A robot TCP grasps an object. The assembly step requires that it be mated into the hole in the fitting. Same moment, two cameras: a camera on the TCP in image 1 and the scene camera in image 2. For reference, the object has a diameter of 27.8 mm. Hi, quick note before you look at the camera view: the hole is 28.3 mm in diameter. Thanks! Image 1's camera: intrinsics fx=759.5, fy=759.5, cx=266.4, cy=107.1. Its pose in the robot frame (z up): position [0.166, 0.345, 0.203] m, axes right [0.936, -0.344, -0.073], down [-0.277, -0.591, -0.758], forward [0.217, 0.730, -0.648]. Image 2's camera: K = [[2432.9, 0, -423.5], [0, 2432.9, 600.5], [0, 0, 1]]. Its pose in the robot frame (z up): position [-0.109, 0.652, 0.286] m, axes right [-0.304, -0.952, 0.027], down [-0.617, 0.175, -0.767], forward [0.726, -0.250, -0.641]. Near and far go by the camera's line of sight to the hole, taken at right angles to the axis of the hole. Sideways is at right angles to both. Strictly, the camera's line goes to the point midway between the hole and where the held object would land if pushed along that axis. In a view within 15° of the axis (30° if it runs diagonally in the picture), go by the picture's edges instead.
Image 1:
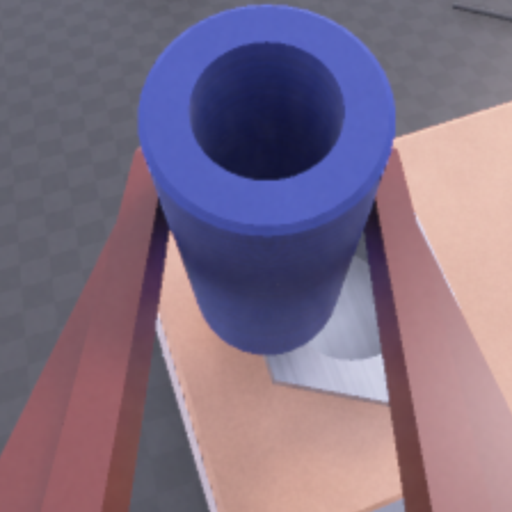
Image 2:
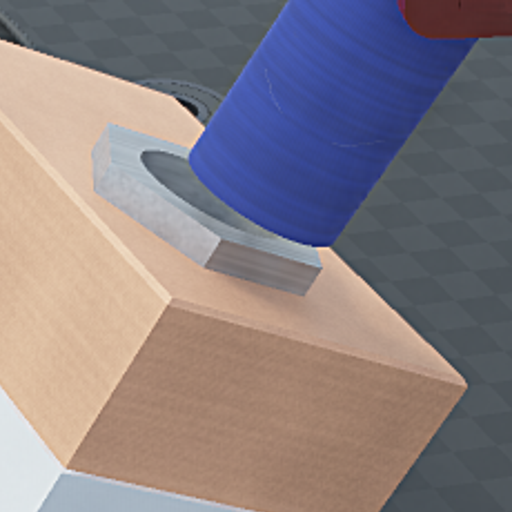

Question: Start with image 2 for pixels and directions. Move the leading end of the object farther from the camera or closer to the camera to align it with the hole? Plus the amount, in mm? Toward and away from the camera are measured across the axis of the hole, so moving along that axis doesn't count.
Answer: Farther, 15 mm
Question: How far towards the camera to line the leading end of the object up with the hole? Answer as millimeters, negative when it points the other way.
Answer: -15
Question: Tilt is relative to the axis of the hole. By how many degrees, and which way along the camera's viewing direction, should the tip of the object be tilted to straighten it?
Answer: 3.6° toward the camera
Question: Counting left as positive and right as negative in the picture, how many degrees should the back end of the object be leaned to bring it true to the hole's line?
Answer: 1.8°
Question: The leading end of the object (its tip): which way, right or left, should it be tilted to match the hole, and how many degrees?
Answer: Right, 1.8°
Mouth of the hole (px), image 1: (347, 288)
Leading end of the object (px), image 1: (266, 280)
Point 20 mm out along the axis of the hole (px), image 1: (366, 260)
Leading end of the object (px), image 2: (261, 196)
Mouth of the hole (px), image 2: (213, 193)
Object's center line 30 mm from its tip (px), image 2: (368, 40)
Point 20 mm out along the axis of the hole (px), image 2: (276, 92)
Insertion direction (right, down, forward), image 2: [-0.40, 0.77, 0.49]
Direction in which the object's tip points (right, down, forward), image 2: [-0.41, 0.73, 0.55]
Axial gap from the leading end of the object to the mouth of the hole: 7 mm
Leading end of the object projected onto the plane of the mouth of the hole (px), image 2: (237, 234)
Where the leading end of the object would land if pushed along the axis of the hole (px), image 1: (264, 289)
